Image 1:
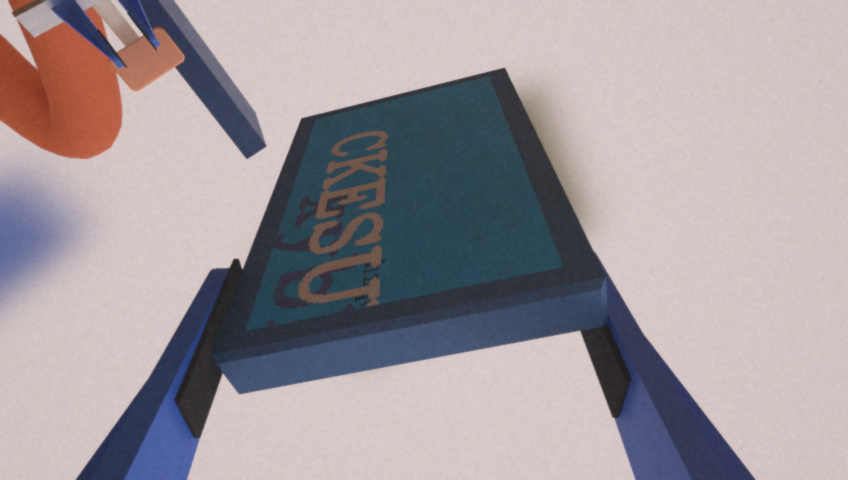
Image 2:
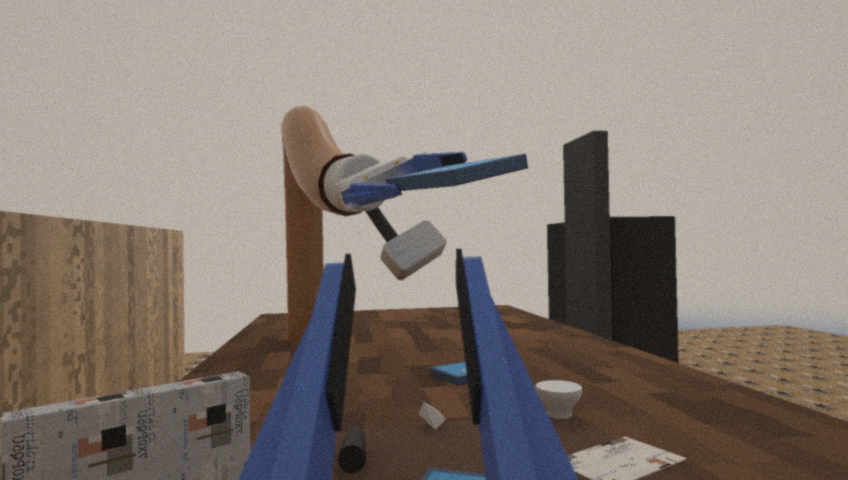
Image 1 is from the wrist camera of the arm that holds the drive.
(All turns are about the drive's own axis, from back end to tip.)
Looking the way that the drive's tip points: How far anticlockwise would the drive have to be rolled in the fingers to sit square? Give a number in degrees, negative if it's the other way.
-12
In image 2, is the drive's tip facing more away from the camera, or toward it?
Toward
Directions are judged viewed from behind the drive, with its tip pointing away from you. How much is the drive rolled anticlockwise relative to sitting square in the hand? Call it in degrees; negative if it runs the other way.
12
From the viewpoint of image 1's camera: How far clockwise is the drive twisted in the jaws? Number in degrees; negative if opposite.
-12
